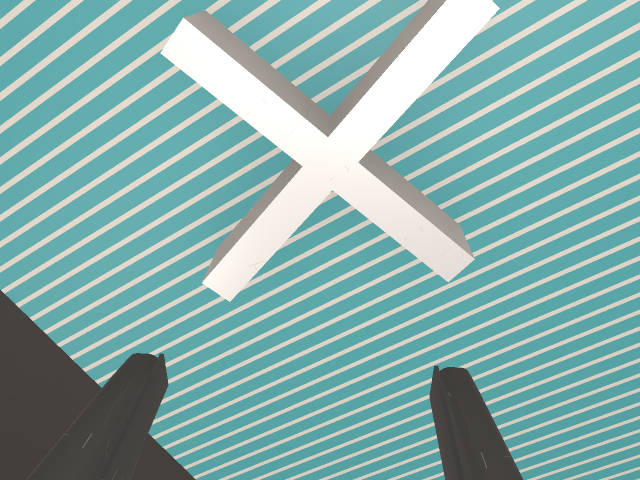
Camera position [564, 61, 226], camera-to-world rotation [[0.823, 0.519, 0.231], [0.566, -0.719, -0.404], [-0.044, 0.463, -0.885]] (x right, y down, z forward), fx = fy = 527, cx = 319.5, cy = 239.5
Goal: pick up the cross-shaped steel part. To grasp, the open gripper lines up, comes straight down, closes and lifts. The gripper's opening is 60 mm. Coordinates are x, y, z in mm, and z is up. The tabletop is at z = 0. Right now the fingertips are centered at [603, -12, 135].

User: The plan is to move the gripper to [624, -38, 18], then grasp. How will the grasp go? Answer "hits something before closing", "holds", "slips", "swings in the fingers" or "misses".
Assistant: hits something before closing

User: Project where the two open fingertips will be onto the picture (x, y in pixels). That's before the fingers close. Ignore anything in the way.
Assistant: [259, 251] and [392, 256]

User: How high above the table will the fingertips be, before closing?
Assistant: 18 mm
